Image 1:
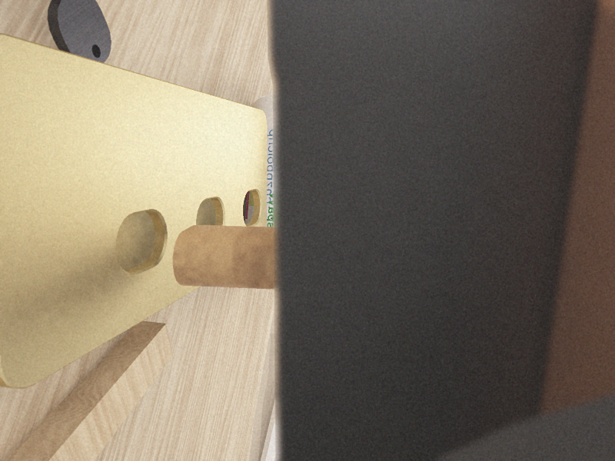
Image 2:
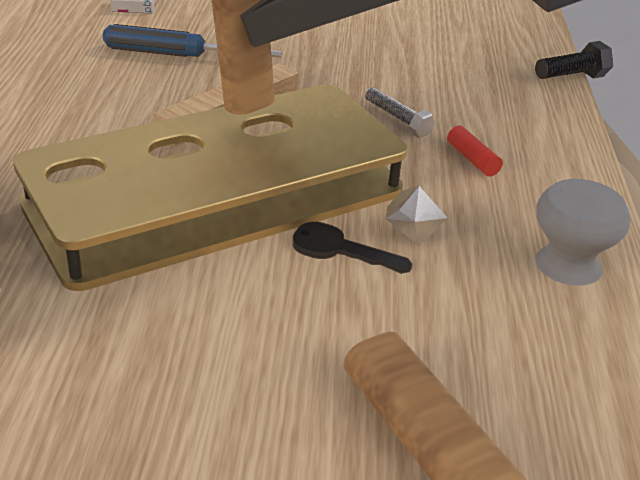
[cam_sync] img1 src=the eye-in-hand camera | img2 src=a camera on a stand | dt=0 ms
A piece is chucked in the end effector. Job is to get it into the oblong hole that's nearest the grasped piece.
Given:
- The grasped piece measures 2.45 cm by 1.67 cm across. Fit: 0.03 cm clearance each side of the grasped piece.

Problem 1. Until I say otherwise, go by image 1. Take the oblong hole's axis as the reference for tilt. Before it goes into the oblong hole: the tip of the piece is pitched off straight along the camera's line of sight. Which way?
Toward the lens
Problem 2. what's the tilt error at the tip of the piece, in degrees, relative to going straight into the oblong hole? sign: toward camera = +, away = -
+6°
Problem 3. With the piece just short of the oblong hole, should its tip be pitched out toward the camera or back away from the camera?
Back away from the camera
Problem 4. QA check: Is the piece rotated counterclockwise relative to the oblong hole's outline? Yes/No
Yes
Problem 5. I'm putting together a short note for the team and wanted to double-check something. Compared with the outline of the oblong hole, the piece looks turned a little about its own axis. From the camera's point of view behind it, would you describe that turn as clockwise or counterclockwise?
Counterclockwise
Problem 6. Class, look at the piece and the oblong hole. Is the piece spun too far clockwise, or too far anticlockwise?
anticlockwise
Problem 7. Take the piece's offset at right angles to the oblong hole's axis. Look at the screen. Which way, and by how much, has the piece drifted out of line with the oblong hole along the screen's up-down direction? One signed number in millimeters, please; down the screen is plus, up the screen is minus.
+3.1 mm
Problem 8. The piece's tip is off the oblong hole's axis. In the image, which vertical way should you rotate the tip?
Up
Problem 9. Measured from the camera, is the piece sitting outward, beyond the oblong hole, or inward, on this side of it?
Outward
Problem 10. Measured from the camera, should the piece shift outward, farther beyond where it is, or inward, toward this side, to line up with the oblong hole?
Inward
